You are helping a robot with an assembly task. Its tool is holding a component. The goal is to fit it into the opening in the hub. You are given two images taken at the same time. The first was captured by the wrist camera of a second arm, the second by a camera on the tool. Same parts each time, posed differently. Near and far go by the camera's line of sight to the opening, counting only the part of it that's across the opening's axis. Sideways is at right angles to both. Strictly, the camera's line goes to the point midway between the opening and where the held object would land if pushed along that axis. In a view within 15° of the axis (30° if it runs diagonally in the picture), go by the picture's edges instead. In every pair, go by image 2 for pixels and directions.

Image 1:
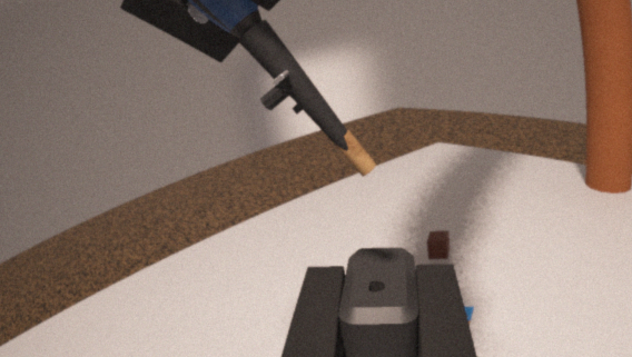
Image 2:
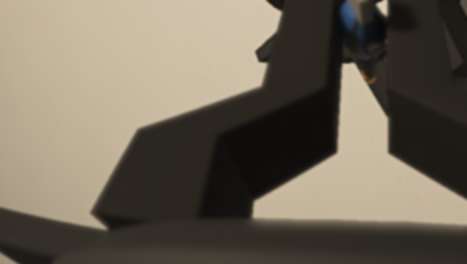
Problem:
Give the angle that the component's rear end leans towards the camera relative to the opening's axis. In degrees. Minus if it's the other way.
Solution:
33

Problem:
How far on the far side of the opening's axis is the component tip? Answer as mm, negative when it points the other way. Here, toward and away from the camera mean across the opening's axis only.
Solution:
0.4

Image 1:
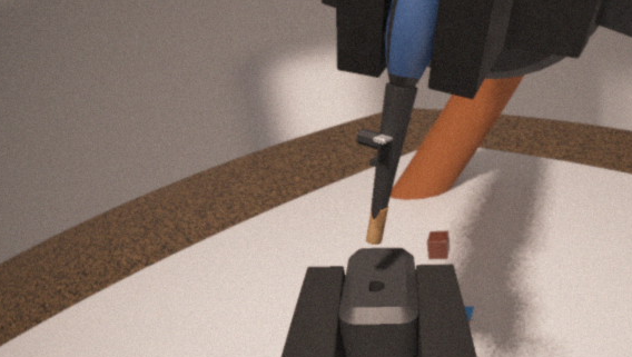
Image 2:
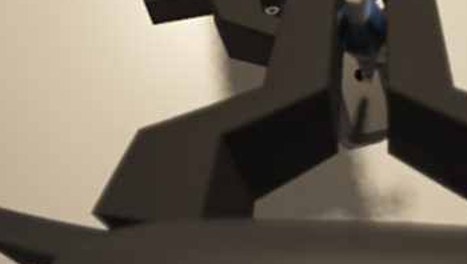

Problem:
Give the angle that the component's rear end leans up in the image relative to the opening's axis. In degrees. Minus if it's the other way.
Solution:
-2

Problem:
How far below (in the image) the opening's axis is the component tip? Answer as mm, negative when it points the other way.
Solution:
2.9

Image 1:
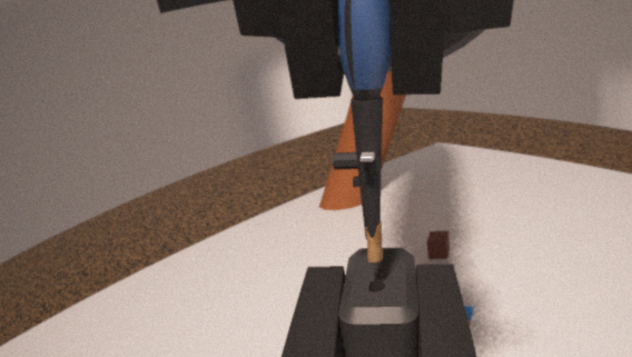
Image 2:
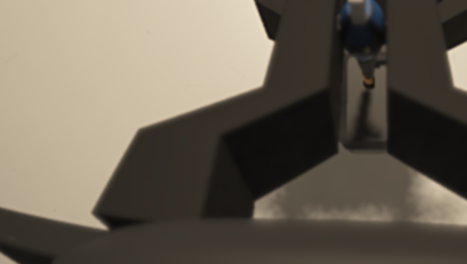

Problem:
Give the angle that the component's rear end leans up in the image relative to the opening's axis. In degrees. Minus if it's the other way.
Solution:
0

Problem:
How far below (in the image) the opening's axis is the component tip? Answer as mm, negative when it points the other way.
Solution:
0.0

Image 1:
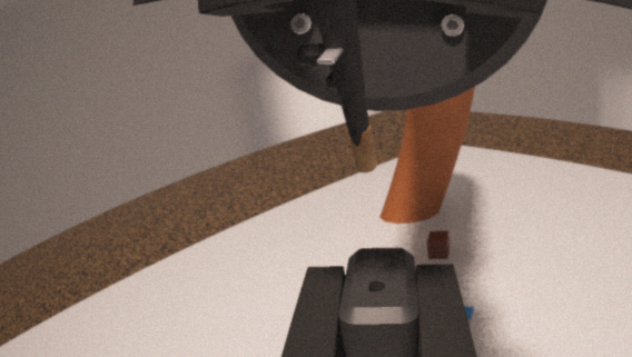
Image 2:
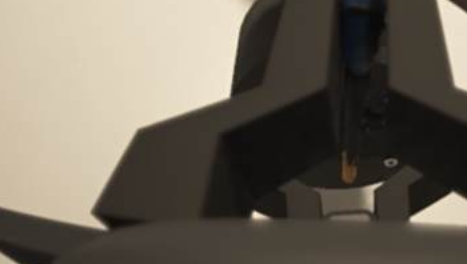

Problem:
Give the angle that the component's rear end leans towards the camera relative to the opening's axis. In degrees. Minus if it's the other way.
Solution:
-23

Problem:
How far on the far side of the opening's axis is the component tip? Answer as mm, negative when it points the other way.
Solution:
7.7

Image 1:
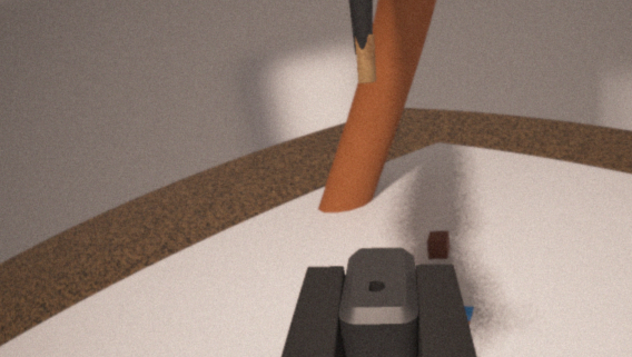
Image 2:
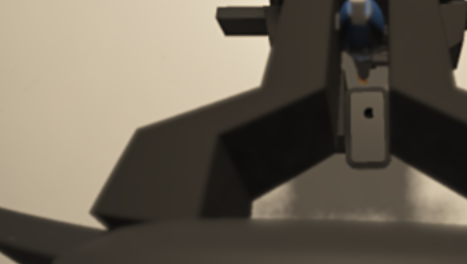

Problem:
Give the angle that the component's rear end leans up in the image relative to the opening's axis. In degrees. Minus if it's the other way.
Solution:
0

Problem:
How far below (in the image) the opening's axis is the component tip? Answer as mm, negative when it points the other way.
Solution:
-3.2

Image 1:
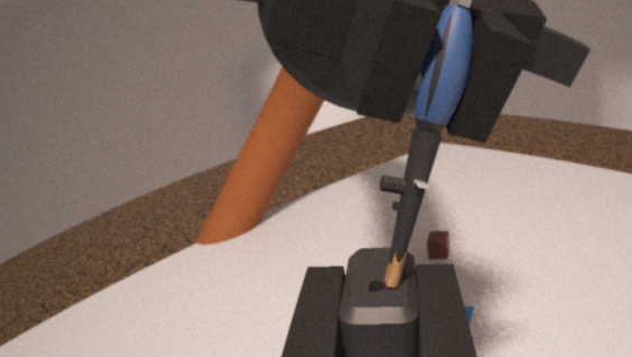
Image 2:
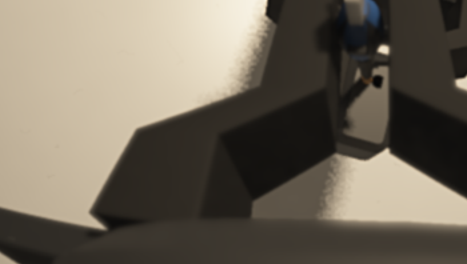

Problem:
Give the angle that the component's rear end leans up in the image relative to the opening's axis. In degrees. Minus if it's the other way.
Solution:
-6

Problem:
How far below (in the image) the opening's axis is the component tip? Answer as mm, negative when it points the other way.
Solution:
-0.7
